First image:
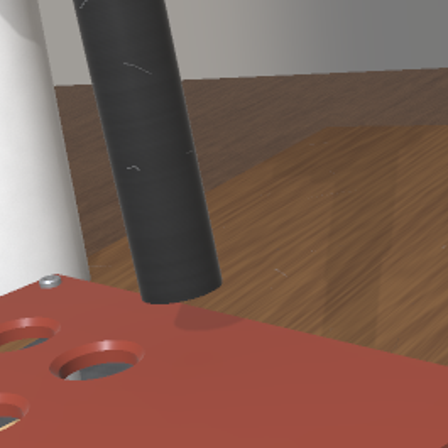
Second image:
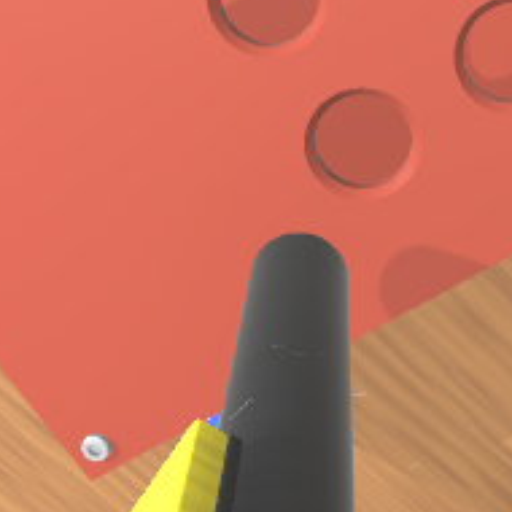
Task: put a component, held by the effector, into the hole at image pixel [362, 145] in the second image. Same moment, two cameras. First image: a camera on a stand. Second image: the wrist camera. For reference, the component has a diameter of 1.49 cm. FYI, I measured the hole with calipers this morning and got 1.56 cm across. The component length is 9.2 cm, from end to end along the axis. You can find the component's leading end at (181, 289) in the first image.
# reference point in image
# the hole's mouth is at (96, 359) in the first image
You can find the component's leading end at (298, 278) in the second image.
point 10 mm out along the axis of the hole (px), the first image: (87, 310)
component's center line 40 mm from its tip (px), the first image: (133, 66)
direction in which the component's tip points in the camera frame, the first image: [0.22, 0.92, 0.32]
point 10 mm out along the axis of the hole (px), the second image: (359, 165)
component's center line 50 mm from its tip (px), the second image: (284, 449)
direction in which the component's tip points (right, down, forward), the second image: [0.01, -0.32, 0.95]
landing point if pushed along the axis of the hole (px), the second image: (306, 245)
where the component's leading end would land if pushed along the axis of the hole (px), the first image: (193, 357)

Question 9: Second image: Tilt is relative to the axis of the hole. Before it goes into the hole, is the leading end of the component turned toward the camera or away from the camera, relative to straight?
away

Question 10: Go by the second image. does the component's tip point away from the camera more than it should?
yes

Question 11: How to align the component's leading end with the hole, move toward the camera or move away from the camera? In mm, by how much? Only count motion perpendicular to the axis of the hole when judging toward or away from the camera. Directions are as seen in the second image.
toward, 18.5 mm

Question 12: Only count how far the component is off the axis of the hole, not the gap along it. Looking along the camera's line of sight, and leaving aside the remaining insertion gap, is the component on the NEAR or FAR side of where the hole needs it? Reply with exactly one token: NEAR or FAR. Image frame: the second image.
FAR

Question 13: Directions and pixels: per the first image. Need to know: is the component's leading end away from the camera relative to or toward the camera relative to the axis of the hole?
toward

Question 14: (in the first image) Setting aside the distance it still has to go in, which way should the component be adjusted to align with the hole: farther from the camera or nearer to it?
Farther
